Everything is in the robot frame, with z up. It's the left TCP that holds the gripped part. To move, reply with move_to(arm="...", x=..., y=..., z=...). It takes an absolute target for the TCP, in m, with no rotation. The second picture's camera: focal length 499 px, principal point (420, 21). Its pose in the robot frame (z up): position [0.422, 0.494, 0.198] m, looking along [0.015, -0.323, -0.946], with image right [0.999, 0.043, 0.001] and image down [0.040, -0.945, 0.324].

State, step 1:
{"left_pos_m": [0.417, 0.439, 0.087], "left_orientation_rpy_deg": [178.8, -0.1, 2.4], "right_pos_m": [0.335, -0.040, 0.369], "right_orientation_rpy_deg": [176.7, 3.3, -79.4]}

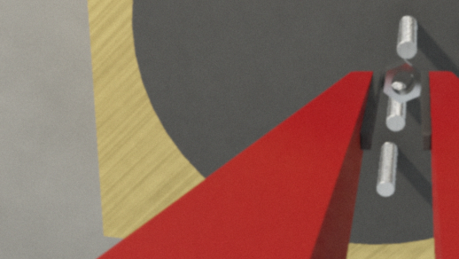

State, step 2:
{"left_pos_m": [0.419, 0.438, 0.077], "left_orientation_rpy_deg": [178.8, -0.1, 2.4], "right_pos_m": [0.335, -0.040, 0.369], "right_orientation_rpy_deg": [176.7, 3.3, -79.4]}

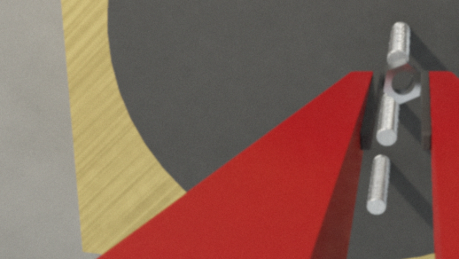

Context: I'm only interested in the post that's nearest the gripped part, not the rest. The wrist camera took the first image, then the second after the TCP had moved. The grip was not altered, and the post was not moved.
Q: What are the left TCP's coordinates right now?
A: [0.419, 0.438, 0.077]

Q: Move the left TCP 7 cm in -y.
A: move_to(arm="left", x=0.419, y=0.368, z=0.077)

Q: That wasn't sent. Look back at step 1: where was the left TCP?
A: [0.417, 0.439, 0.087]
